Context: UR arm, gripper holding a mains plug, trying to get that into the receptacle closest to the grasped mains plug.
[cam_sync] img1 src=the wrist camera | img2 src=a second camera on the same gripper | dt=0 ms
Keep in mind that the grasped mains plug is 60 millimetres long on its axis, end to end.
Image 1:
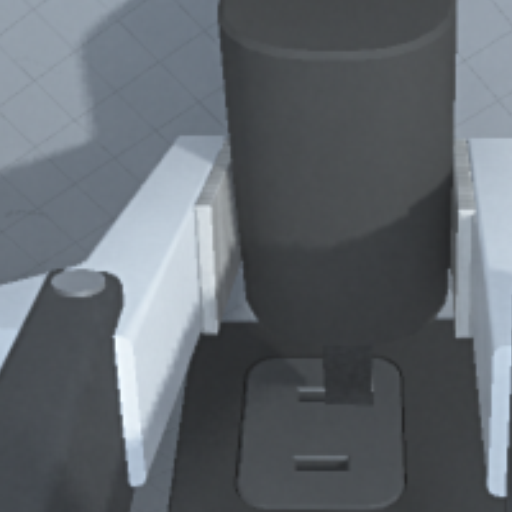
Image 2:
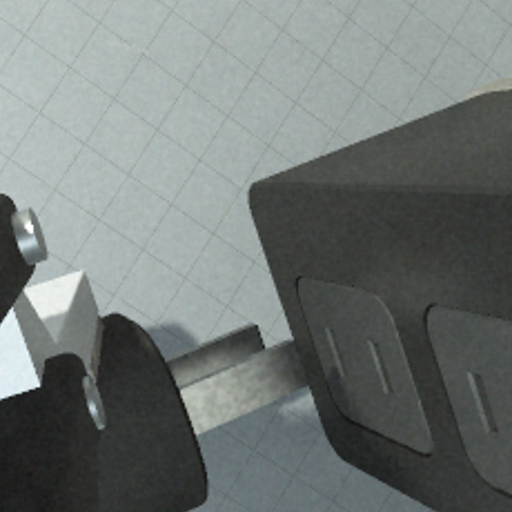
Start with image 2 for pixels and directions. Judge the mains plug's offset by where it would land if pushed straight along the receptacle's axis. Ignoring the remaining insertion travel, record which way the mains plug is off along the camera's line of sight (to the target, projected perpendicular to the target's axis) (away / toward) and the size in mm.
Away, 2 mm
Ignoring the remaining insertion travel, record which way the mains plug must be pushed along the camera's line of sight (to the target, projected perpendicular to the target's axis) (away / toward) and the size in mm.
Toward, 2 mm
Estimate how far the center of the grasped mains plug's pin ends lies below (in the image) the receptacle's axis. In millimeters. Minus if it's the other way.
-5
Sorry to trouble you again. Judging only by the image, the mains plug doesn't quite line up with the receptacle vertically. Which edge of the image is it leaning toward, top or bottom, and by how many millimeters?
Top, 5 mm
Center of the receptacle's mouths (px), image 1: (321, 428)
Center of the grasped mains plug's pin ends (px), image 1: (351, 368)
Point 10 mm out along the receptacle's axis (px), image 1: (318, 381)
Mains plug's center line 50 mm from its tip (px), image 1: (340, 61)
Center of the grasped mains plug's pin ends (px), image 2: (281, 351)
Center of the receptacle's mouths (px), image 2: (358, 361)
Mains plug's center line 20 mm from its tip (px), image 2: (148, 409)
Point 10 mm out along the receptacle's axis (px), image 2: (294, 390)
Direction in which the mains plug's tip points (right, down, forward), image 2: [0.91, -0.34, 0.24]
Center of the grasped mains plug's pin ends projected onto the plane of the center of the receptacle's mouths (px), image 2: (336, 327)
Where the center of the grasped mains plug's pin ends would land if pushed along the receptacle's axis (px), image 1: (353, 409)
